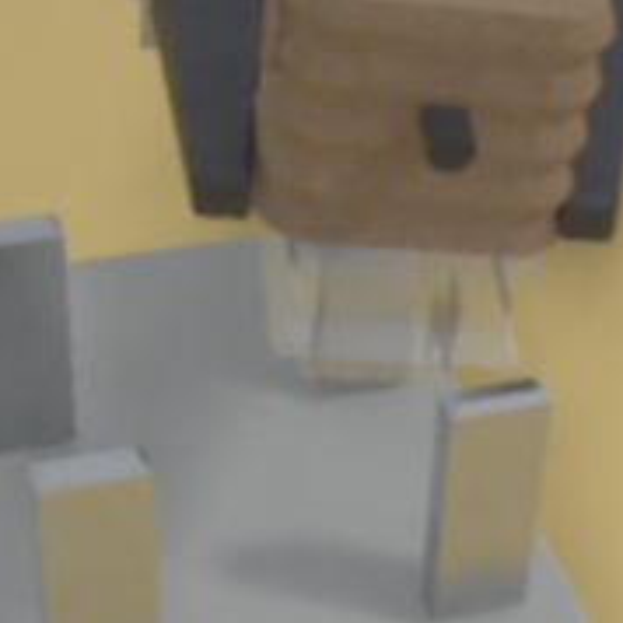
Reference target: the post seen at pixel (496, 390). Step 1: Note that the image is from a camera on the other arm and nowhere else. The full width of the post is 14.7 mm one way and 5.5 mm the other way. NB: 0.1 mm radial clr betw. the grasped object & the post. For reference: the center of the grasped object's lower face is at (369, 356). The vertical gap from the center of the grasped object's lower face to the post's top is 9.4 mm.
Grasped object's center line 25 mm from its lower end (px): (401, 203)
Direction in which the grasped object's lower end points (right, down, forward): [-0.22, 0.72, 0.66]
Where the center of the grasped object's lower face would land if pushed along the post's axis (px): (366, 411)
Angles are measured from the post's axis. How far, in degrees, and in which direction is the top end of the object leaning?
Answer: 6° to the right
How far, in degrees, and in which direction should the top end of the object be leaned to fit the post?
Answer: 6° to the left
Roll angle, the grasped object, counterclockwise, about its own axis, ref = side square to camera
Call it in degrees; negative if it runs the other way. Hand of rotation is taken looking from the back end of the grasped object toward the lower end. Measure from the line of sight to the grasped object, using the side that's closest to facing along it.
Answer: +14
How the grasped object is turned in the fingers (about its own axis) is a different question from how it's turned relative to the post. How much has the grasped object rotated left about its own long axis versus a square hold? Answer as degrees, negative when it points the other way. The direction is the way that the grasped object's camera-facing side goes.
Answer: -6
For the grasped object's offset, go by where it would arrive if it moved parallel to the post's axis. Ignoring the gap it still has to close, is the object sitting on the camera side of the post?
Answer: Yes
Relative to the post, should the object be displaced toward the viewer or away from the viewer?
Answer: Away from the viewer
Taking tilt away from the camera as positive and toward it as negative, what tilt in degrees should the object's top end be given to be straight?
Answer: +2°
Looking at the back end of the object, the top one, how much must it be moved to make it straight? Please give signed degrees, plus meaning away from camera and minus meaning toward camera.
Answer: +2°
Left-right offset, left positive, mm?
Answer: 17 mm
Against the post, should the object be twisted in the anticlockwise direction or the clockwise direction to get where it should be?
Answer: anticlockwise
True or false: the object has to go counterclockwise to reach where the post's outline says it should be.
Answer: True.
